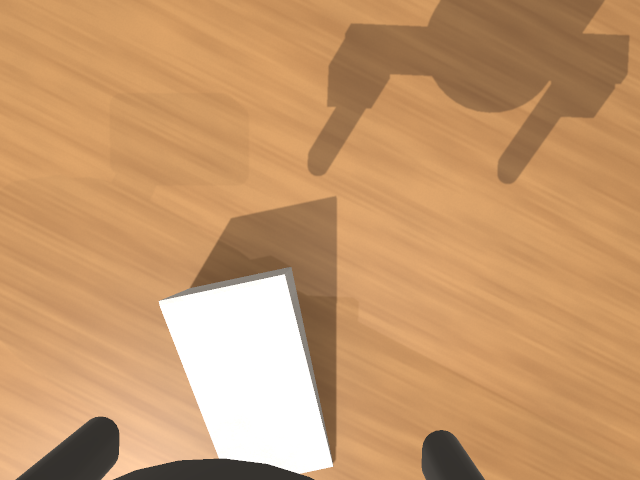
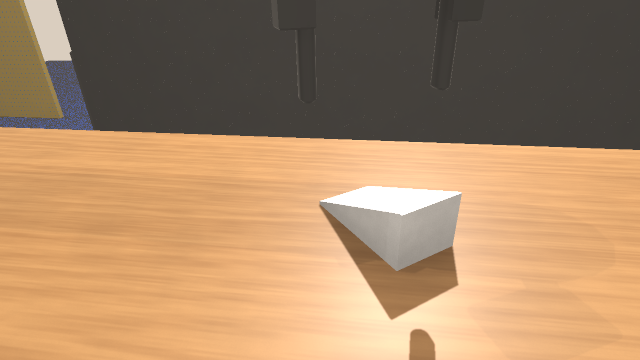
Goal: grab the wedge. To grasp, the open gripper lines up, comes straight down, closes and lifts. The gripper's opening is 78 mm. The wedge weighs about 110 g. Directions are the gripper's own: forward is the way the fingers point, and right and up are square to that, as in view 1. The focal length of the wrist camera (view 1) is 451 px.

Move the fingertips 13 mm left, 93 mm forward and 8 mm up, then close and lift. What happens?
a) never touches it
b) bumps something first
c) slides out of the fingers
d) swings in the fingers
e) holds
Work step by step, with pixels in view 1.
Open fingertips: [182, 331] and [349, 338]
Their height above the table: 15 mm
Way in: clear.
The fingers overlap it by 25 mm from their tips.
Width at the pads: 53 mm
Once gripped, the pads press on it about 10° from head-on.
Weight: about 110 g
Center of mass: [250, 355], 11 mm horizontally from the middle of where it's gripped
The pads can hold that.
Answer: e

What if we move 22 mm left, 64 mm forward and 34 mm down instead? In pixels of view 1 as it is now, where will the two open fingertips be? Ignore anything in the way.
[132, 450] and [325, 457]
